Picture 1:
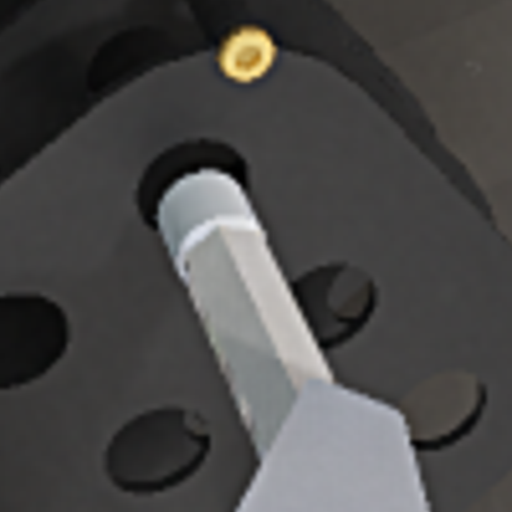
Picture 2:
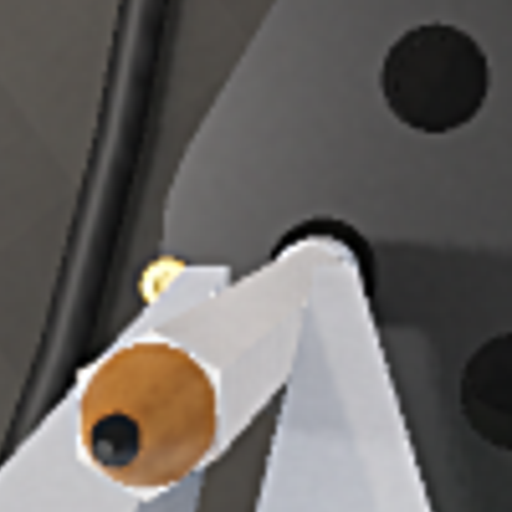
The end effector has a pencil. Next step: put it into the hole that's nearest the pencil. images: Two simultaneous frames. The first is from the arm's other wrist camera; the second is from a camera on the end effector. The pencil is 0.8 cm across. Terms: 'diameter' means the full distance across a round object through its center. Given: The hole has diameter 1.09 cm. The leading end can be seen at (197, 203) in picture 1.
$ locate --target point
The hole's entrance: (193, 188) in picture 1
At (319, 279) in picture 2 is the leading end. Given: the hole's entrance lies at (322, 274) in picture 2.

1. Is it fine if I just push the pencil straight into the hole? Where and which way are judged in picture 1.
Yes. It's lined up and straight, so guide it straight in.
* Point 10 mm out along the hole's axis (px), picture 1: (221, 248)
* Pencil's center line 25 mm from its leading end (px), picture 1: (274, 369)
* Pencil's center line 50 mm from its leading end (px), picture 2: (246, 336)
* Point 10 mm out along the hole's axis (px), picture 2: (311, 282)
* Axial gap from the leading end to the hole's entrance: 2.6 mm
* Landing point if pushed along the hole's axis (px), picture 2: (322, 277)
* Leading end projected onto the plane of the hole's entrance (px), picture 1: (190, 188)
